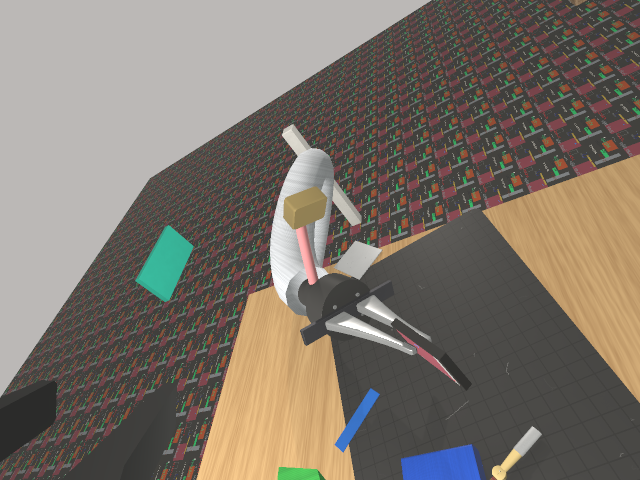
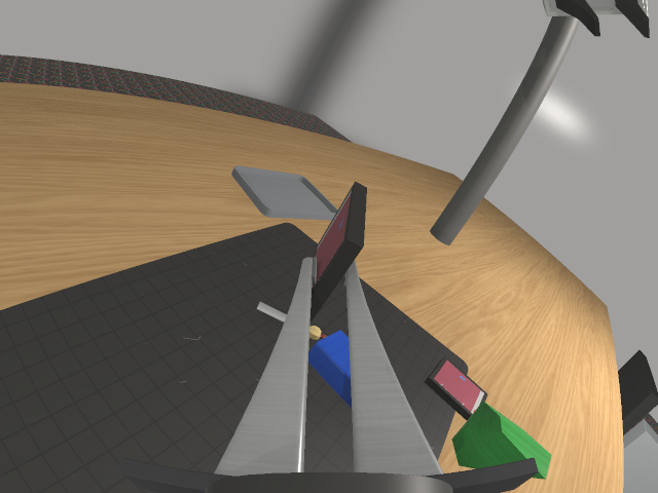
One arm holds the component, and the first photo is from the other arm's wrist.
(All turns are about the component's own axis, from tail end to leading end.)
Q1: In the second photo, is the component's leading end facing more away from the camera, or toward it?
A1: Away
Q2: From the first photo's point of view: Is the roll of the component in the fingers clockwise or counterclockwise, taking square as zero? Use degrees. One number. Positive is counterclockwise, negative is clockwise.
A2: +26.8
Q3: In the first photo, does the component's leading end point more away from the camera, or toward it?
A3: Toward
